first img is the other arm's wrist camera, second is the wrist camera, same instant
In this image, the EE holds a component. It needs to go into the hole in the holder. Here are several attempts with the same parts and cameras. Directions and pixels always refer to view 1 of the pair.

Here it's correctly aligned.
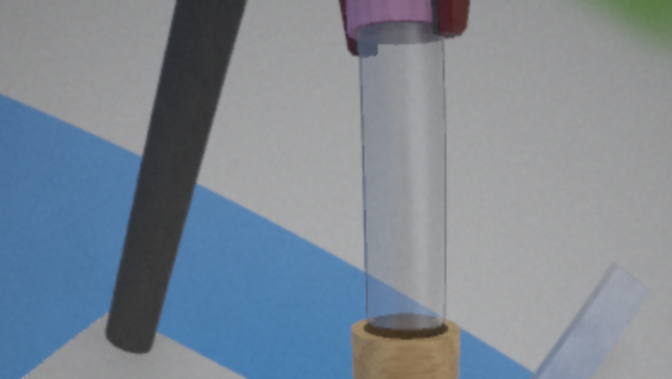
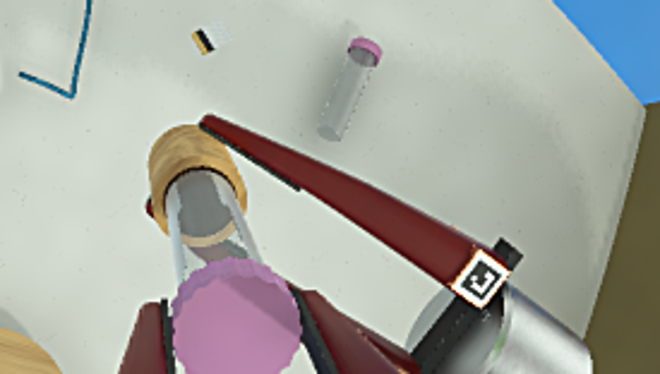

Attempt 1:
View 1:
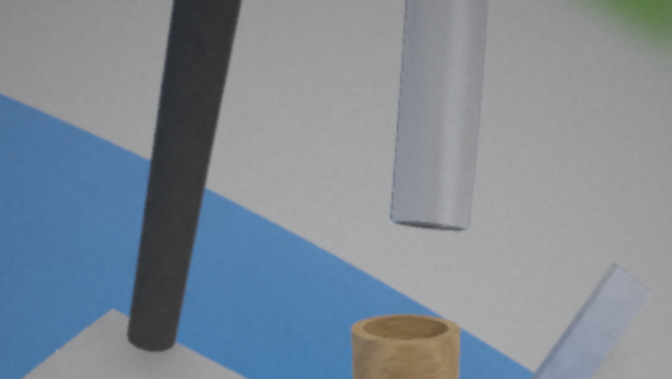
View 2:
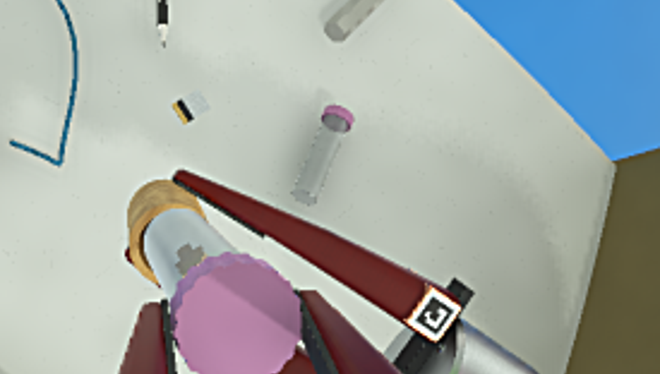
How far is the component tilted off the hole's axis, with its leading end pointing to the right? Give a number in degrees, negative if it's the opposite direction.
-5
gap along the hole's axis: 26.4 mm

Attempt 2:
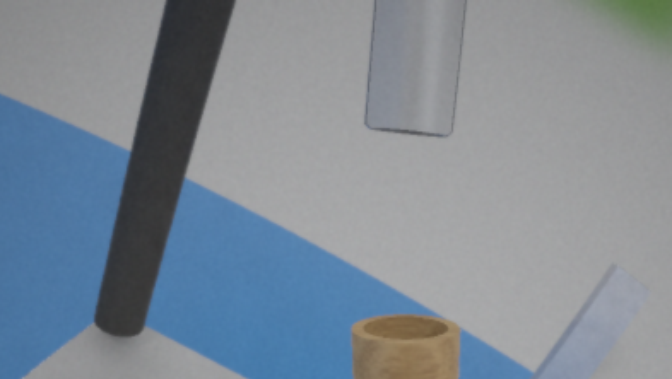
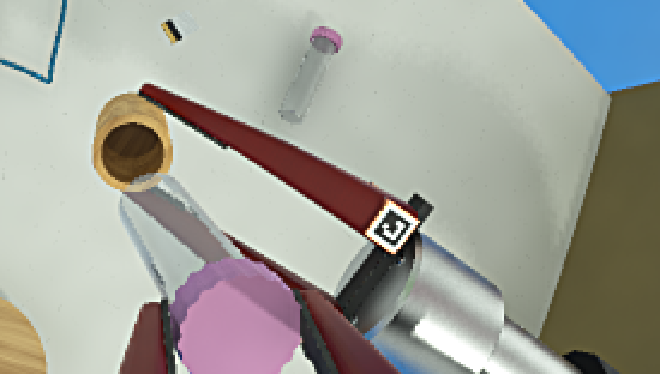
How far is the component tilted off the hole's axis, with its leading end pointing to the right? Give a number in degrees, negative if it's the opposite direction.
-7
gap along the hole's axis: 50.1 mm

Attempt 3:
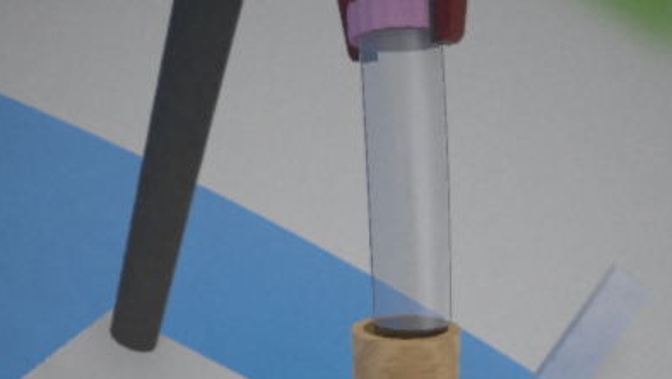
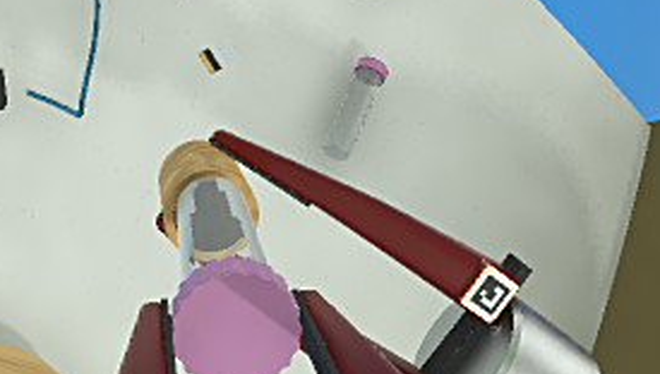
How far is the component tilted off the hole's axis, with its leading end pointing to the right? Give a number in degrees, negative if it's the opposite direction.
1
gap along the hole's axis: 0.5 mm

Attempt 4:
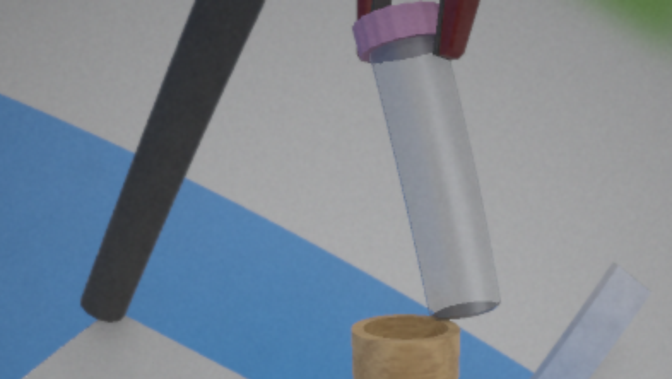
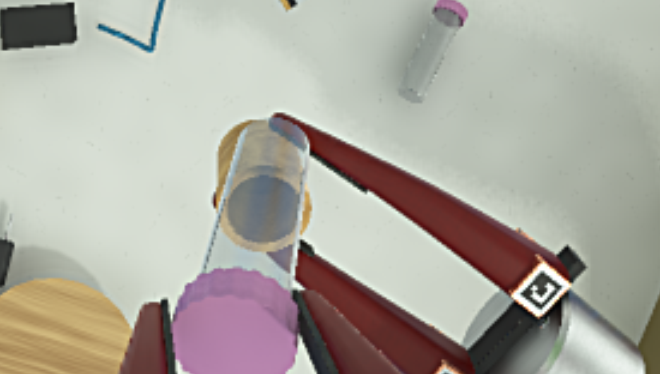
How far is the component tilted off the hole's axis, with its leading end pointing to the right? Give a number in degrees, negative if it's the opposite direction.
12
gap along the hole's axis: 2.1 mm
